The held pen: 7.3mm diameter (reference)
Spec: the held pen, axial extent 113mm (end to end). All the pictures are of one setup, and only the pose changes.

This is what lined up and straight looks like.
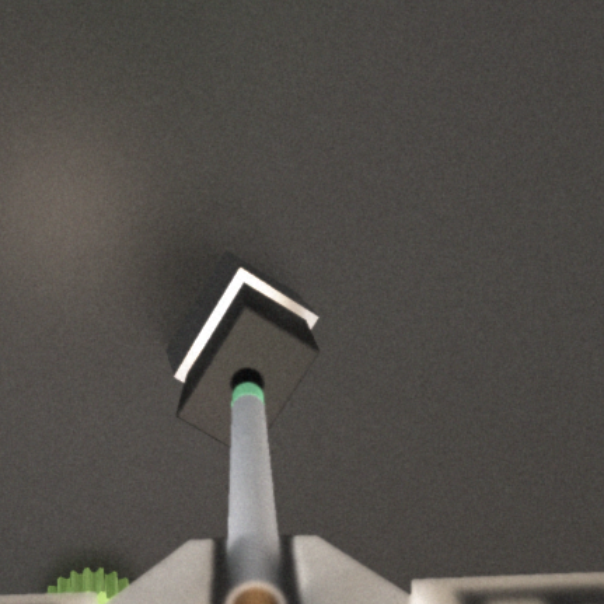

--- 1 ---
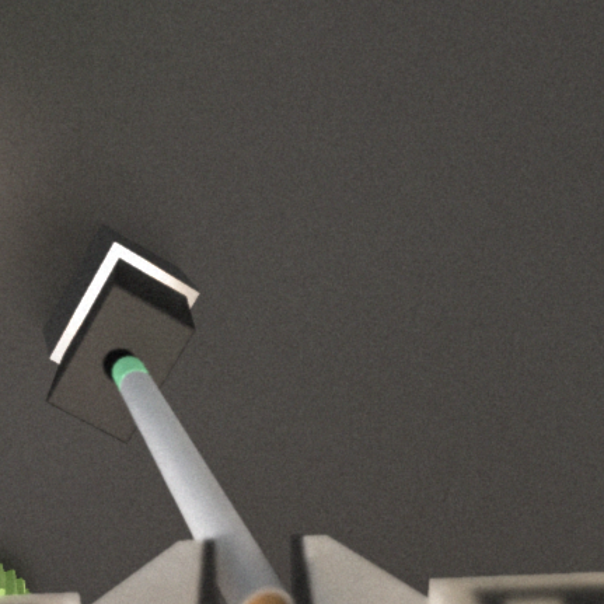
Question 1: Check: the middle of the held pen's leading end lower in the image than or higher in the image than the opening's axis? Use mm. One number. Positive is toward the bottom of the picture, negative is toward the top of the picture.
-1
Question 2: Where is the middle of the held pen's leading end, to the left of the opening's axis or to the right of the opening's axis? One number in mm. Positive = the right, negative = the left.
2
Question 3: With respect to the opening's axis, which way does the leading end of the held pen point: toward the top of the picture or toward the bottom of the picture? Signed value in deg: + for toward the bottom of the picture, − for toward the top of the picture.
-3.1
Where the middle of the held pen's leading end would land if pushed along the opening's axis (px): (128,361)

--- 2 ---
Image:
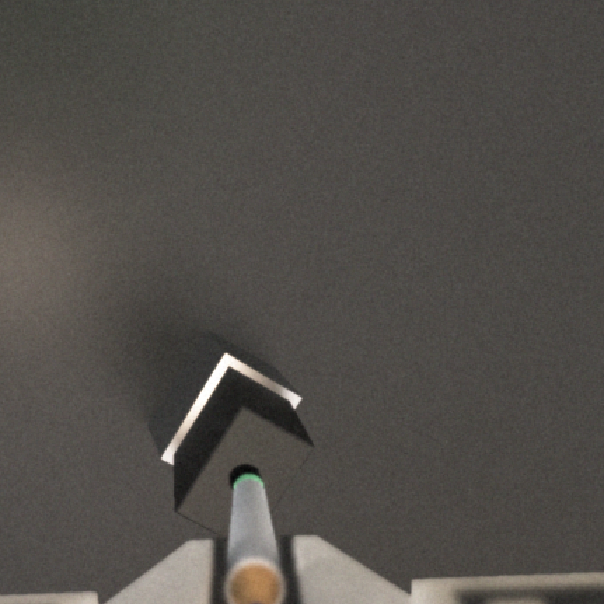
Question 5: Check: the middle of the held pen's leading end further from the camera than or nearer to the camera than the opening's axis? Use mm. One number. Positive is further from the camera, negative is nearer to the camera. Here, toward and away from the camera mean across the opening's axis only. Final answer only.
-2
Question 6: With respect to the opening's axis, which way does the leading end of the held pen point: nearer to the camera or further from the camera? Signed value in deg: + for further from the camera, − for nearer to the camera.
15.1
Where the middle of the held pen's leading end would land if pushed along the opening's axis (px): (244,471)

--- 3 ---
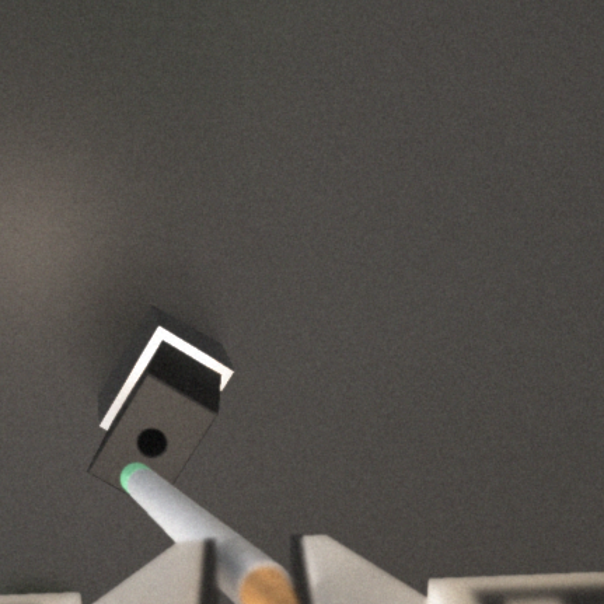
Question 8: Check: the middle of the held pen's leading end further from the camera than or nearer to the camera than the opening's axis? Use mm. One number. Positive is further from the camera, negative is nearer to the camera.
-1
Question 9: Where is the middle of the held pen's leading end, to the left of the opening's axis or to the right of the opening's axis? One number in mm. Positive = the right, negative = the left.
-1
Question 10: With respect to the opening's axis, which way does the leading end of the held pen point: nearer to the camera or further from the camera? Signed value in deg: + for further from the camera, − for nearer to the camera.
17.1
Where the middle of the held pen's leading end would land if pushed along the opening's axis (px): (148,438)

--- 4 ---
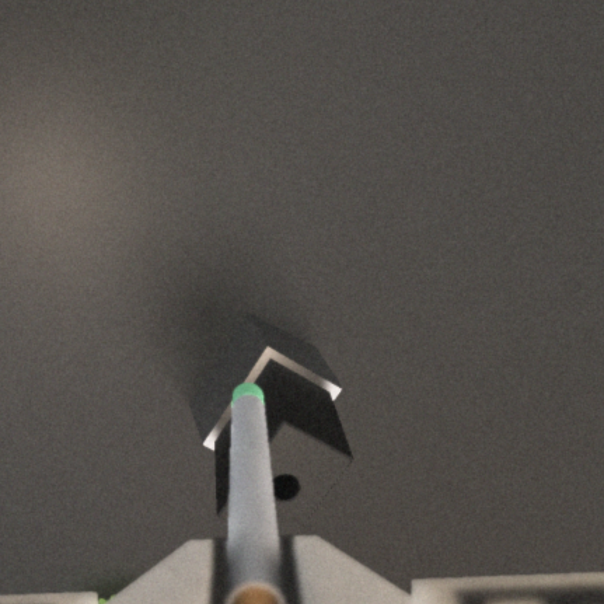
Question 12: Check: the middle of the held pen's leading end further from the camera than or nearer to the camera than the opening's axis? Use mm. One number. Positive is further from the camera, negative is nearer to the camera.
-33
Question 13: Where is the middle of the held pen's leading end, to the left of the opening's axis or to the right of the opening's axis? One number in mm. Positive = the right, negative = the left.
-6
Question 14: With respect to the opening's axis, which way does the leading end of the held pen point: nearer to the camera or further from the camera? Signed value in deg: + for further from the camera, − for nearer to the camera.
8.3
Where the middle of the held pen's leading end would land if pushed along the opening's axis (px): (245,379)

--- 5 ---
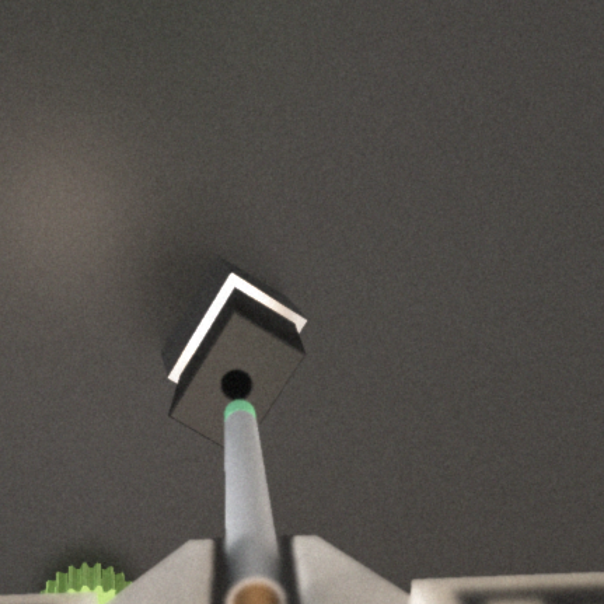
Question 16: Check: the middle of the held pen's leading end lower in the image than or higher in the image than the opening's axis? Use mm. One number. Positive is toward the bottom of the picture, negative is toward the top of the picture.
2
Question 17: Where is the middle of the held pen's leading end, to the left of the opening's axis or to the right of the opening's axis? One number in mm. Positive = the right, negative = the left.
1
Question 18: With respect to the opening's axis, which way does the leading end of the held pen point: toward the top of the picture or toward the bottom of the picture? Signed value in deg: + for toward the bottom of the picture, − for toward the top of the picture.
2.8
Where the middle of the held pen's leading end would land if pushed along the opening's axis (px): (239,391)

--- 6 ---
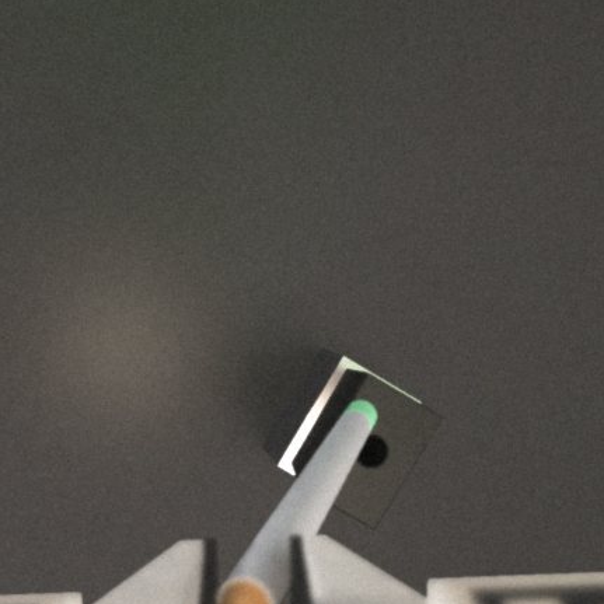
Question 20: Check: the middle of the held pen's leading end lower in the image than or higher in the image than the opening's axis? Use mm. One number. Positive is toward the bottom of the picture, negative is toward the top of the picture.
-10
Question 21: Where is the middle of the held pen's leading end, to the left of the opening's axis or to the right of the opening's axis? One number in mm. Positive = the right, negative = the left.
-4
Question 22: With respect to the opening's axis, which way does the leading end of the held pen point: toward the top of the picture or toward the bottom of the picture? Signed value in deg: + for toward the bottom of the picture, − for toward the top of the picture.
-9.5
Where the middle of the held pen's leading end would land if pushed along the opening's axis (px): (355,411)

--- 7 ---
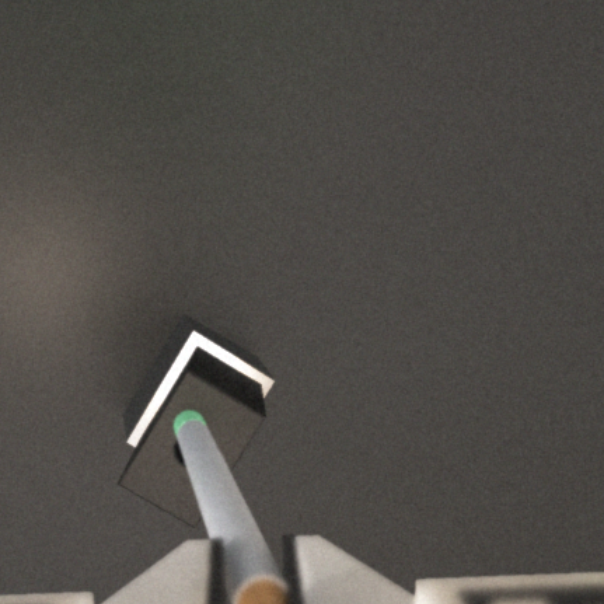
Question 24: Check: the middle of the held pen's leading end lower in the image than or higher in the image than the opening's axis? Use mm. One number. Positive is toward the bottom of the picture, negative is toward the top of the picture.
-7
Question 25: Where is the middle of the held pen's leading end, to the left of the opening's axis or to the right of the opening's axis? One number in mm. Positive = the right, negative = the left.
0
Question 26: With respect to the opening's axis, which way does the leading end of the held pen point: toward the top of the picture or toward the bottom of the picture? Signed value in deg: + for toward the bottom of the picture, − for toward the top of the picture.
0.0
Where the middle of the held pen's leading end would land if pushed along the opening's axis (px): (189,423)
